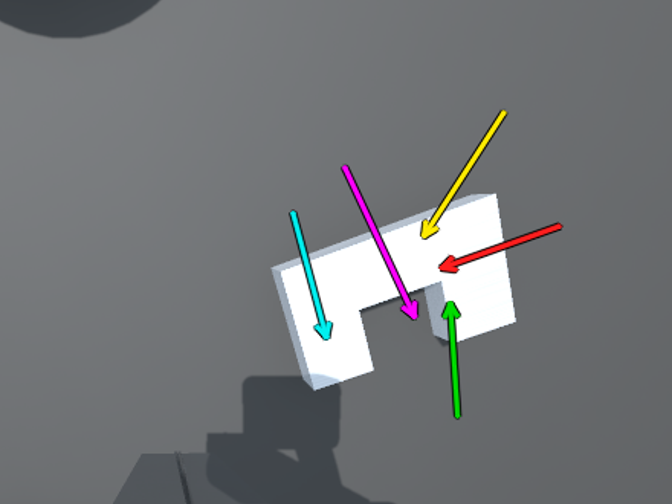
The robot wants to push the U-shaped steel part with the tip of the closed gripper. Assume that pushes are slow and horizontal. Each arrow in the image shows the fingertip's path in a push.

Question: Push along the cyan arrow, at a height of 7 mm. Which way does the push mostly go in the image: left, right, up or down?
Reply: down

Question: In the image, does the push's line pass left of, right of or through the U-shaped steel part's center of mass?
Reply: Left of it

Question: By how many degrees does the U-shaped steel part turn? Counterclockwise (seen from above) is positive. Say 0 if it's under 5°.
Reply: 40
